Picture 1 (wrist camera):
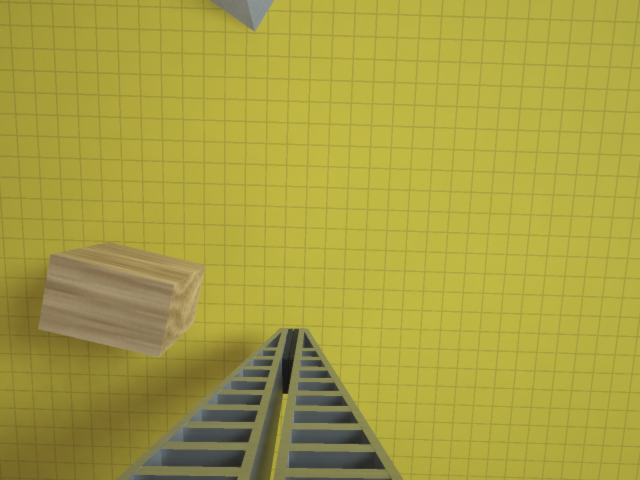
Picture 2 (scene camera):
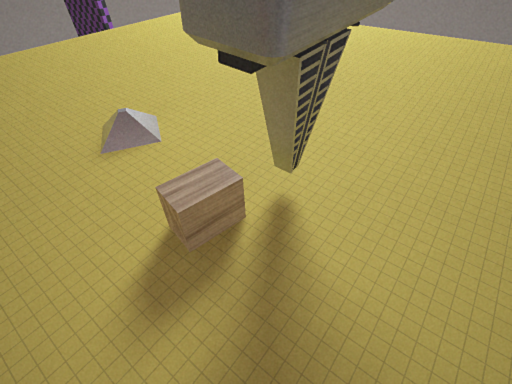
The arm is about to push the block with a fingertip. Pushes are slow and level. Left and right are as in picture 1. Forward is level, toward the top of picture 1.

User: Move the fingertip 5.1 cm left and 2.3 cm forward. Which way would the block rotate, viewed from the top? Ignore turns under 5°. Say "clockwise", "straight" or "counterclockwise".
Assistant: counterclockwise

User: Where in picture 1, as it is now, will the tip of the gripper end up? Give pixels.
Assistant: (159, 285)
